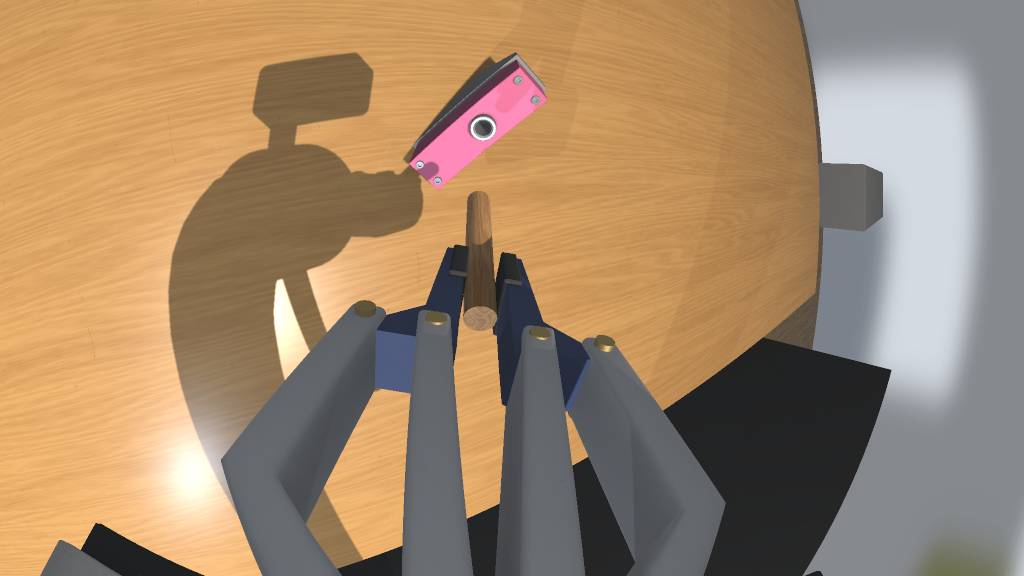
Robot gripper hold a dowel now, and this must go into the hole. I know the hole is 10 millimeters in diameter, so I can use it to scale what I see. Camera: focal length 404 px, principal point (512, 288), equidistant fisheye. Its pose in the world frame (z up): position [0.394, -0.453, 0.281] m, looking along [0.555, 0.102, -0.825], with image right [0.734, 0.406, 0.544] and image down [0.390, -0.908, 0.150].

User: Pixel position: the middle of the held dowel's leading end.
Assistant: (478, 201)
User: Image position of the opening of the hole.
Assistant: (483, 128)
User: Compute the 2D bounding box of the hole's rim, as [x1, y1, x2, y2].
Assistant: [475, 121, 491, 136]
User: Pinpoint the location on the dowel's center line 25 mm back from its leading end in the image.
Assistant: (478, 231)
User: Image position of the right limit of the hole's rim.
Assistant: (491, 129)
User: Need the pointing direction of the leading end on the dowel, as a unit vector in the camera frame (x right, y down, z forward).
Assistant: [-0.07, -0.64, 0.77]
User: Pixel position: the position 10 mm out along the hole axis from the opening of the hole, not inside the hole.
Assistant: (482, 134)
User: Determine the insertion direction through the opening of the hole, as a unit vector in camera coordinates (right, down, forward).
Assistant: [-0.04, -0.66, 0.75]
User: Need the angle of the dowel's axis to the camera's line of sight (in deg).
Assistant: 27
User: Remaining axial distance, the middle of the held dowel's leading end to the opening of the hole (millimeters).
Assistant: 83 mm
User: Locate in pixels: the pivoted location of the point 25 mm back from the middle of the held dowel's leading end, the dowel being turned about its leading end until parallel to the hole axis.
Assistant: (477, 232)
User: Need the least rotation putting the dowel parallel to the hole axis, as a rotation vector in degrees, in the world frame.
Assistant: [2, 0, 0]
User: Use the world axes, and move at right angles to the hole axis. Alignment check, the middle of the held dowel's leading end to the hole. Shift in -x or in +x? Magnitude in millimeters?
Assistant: 3 mm -x
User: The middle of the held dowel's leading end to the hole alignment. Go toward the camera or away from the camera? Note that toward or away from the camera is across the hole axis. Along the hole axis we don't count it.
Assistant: toward
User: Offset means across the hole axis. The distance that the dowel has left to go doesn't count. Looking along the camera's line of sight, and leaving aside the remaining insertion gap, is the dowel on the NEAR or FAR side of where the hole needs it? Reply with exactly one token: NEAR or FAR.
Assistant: FAR
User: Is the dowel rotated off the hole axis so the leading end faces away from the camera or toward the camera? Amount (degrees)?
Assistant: 2° away
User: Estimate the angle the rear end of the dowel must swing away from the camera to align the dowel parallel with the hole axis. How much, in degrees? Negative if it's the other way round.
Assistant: 2
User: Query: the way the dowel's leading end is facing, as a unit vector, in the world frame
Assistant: [0.12, 0.63, -0.77]
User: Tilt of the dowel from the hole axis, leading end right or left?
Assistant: left
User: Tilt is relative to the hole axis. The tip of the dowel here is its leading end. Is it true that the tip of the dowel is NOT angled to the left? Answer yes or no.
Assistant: no
